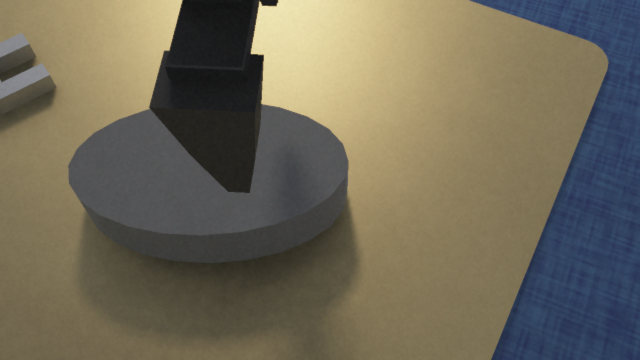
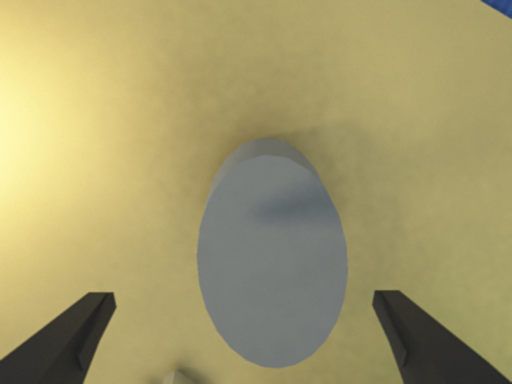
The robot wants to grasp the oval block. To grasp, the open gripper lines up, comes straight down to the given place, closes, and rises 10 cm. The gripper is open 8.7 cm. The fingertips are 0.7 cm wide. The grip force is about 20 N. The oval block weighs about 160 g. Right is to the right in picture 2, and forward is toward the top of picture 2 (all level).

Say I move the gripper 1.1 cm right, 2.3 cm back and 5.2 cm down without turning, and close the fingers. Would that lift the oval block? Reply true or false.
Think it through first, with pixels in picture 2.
Open fingertips: (183, 262) and (355, 261)
Their height above the table: 1.5 cm
Way in: clear.
The fingers overlap it by 1.1 cm from their tips.
Width at the pads: 7.0 cm
Once gripped, the pads press on it head-on.
Weight: about 160 g
Center of mass: (271, 261), 0.2 cm horizontally from the middle of where it's gripped
The pads can hold that.
Answer: true

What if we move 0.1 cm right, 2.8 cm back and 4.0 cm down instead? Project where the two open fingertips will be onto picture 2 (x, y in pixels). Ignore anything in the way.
(158, 285) and (338, 284)

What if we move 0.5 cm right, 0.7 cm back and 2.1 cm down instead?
(150, 277) and (366, 275)

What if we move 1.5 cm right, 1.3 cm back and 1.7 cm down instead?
(173, 293) and (390, 291)

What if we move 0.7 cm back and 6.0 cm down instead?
(160, 226) and (331, 225)

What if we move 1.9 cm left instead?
(57, 299) and (316, 297)
